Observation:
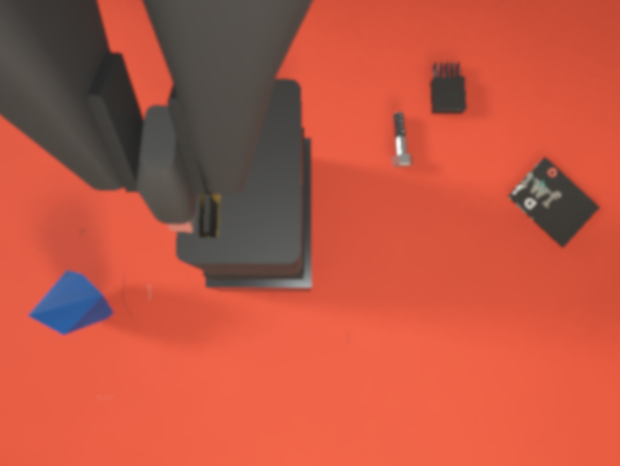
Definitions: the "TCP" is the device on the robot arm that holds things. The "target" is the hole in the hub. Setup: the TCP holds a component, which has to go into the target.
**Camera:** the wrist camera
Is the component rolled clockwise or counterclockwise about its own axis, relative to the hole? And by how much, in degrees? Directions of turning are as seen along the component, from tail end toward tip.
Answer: Clockwise, 2°
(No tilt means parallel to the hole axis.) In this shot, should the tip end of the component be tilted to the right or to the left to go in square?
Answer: It should be tilted to the right.
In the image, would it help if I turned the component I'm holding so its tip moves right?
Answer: Yes
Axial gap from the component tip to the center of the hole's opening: 25 mm
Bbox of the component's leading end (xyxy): [169, 172, 198, 232]
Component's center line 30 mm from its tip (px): (161, 142)
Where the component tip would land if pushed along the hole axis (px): (209, 225)
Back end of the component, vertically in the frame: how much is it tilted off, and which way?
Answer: 3°, up
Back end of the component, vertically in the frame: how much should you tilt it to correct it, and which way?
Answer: 3°, down
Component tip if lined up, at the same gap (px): (185, 186)
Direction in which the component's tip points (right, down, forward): [-0.16, 0.23, 0.96]
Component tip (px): (184, 202)
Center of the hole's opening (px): (209, 212)
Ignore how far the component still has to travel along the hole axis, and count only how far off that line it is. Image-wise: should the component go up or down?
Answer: Up
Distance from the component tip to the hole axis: 3 mm
